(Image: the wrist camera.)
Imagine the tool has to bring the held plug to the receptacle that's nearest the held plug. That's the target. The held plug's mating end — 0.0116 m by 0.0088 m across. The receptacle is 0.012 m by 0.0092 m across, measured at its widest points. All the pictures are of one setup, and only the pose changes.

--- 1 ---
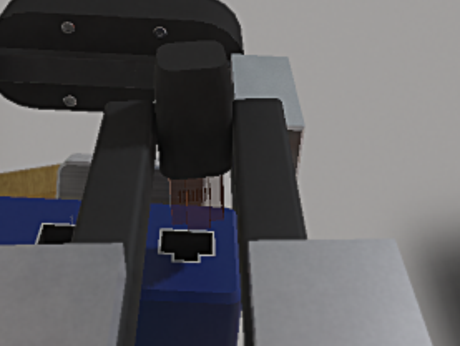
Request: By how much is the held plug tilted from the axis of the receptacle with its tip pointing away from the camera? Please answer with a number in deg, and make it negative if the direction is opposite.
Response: 2.0

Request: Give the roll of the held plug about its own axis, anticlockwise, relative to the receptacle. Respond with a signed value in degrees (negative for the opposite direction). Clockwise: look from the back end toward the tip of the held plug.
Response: 6.8

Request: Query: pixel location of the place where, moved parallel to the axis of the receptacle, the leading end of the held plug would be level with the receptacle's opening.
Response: (194, 242)

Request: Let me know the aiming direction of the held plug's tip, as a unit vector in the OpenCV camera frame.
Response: [0.02, 0.89, 0.45]

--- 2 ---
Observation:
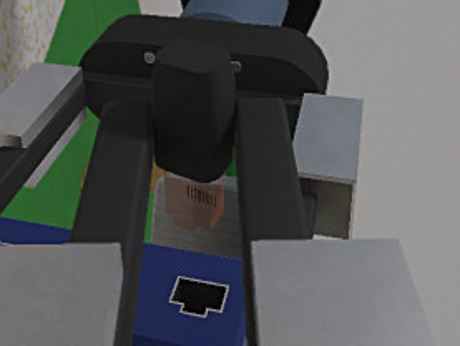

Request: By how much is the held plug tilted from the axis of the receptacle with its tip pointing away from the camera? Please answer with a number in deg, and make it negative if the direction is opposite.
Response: 1.0

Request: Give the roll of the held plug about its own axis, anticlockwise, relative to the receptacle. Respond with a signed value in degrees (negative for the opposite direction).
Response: -12.4

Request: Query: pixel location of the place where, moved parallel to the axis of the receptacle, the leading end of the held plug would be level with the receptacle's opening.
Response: (198, 287)

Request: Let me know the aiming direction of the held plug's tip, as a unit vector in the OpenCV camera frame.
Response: [0.01, 0.90, 0.45]
